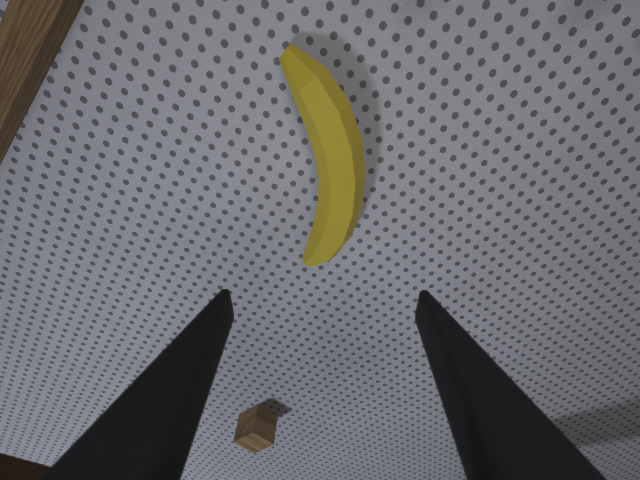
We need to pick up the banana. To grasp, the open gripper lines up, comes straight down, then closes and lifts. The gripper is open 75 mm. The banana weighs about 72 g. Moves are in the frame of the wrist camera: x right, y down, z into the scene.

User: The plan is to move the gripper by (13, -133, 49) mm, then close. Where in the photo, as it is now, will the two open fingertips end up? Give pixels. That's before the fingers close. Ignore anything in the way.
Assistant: (278, 47) and (413, 47)

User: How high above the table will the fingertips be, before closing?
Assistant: 9 mm

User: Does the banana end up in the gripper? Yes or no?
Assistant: No

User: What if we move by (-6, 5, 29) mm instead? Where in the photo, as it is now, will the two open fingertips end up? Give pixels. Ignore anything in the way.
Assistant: (235, 302) and (386, 303)

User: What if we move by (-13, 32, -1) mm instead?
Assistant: (198, 382) and (384, 384)

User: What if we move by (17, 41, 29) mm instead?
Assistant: (281, 373) and (433, 375)

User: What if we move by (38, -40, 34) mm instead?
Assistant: (324, 212) and (471, 213)

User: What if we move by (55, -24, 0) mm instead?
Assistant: (368, 244) and (554, 245)

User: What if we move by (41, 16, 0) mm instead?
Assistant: (331, 343) and (517, 345)

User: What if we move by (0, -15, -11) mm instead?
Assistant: (223, 267) and (426, 268)

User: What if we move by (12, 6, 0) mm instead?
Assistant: (261, 316) and (446, 318)
